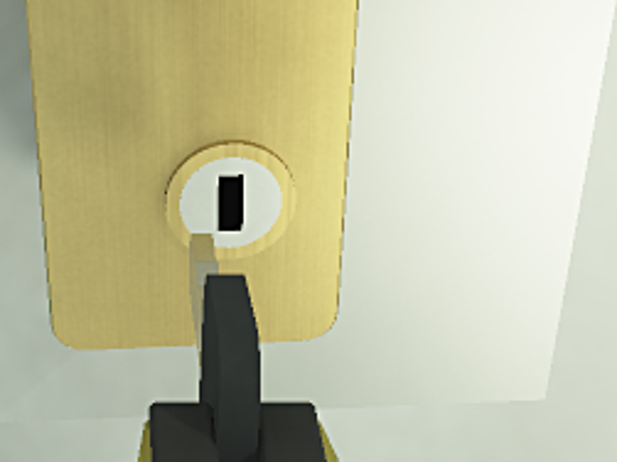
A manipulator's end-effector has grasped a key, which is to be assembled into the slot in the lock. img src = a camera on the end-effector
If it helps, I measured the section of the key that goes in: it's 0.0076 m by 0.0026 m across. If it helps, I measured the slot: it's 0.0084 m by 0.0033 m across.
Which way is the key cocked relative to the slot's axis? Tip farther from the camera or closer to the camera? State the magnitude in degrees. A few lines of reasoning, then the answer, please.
If it were straight, the key would be seen about 31° from end-on
It's seen about 21° from end-on
Its tail end leans 31 - 21 = 10° closer to the camera, so its tip points farther from the camera
Answer: farther, 10 degrees
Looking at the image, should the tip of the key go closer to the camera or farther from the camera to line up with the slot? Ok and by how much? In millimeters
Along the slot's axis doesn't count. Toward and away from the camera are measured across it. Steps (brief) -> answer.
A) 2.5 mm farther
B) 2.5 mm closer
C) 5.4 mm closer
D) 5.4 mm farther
Tip at (199, 252), slot at (230, 203)
Gap along the axis ≈ 15.3 mm
Pushed straight in, it lands at (191, 192)
Its miss has a component of 16.5 px closer to the camera
Scale that way ≈ 6.62 px/mm
Offset = 16.5 / 6.62 = 2.5 mm
Answer: A
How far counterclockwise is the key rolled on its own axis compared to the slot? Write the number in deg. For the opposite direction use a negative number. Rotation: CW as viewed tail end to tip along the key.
-3
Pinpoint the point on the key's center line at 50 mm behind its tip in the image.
(230, 440)
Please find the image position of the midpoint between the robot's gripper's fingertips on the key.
(229, 435)
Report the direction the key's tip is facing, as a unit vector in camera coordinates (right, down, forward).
[0.01, -0.46, 0.89]
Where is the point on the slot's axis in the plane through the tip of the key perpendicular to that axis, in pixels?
(240, 263)
